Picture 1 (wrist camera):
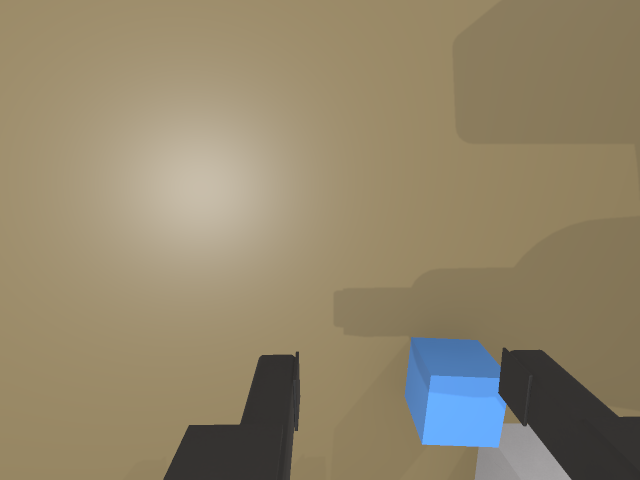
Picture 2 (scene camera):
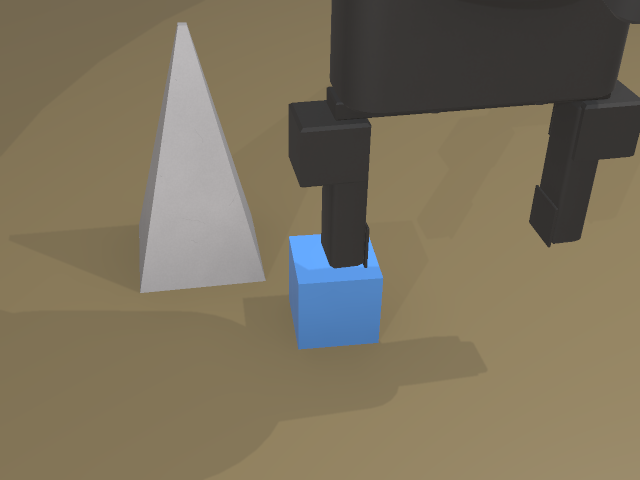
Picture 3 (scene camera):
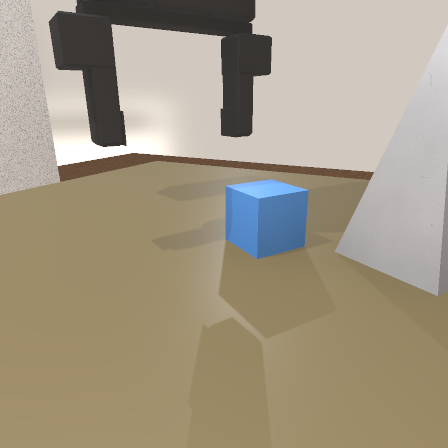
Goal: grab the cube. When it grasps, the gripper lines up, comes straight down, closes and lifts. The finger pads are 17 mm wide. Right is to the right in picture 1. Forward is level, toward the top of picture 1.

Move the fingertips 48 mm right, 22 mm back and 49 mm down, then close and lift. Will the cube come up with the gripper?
Yes

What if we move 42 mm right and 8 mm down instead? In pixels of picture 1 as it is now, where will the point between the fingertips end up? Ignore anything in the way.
[511, 358]

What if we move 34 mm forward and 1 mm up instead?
[405, 277]

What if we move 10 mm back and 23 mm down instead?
[386, 363]
